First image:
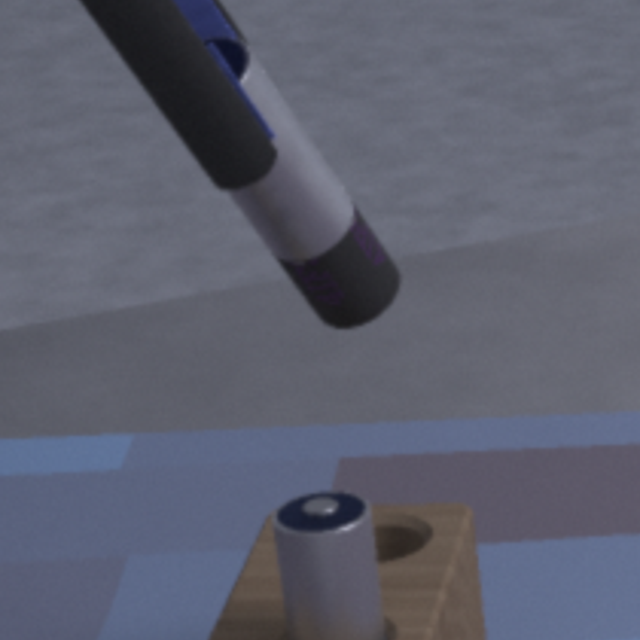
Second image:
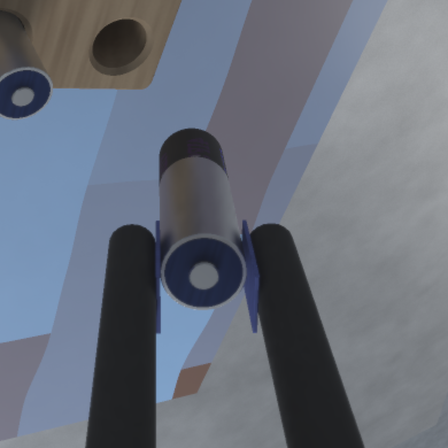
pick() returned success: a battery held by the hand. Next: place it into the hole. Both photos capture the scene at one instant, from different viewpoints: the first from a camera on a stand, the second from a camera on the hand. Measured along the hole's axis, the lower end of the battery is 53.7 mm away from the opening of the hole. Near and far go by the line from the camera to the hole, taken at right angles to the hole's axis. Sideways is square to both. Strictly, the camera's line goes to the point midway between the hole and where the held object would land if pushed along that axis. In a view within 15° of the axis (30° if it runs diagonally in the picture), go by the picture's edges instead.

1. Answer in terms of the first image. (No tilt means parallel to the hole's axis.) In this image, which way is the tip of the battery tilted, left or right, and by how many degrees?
Right, 20 degrees
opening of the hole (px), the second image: x=121, y=47
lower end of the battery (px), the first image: x=358, y=293
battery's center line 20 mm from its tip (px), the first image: x=314, y=229
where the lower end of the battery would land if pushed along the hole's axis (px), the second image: x=121, y=52
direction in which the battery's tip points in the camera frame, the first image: [0.29, 0.56, 0.78]
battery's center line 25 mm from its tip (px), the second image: x=195, y=194
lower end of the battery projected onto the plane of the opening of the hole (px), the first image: x=387, y=536
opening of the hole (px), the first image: x=377, y=538
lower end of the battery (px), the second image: x=191, y=157
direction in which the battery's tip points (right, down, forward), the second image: [-0.01, -0.35, 0.94]
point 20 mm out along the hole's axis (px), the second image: x=145, y=82
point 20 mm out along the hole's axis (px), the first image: x=366, y=449
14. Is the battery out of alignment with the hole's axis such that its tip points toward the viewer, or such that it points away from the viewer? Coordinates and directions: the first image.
away
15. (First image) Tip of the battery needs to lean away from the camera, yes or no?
No
